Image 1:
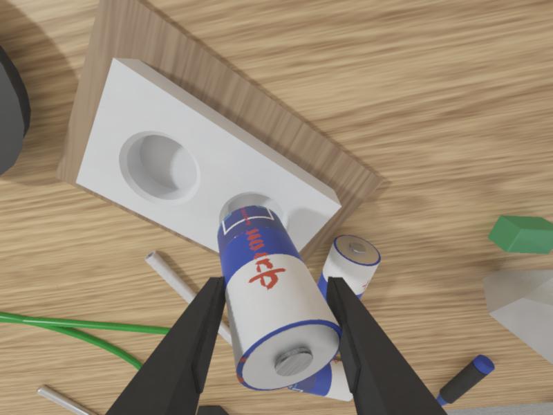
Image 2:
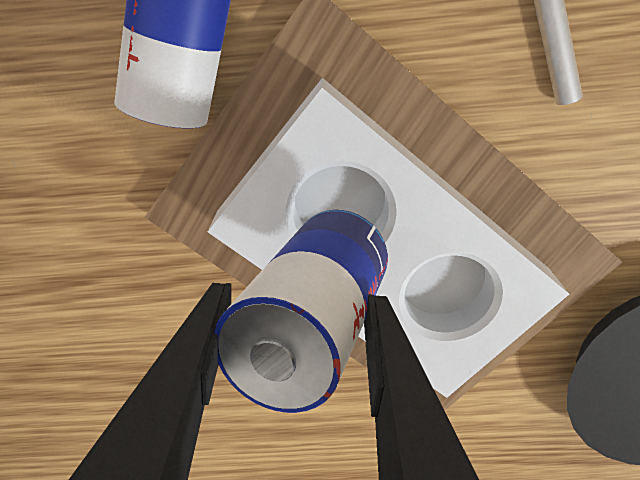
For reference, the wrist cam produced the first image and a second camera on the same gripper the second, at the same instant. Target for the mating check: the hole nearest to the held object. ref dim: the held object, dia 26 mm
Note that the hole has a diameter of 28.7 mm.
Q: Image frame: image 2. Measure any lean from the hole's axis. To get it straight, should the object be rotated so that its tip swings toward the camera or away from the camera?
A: Toward the camera
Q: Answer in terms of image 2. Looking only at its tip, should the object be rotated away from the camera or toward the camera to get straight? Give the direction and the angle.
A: Toward the camera, 4°
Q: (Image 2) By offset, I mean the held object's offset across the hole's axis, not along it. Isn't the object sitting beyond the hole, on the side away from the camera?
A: Yes
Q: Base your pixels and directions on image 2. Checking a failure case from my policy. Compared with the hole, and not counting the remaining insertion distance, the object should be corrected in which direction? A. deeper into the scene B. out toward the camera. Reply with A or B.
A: B
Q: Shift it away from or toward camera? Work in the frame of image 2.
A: Toward
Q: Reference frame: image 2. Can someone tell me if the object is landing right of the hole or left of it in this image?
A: It's landing left of it.
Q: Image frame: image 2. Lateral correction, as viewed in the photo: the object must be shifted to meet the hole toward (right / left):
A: Right
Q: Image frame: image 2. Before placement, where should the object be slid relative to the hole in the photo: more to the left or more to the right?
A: It should be slid more to the right.
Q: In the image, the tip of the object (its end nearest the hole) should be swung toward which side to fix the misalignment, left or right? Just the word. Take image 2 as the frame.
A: left
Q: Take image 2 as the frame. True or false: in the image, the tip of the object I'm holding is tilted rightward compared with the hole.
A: True
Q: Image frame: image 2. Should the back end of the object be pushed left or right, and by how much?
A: Right, 16°
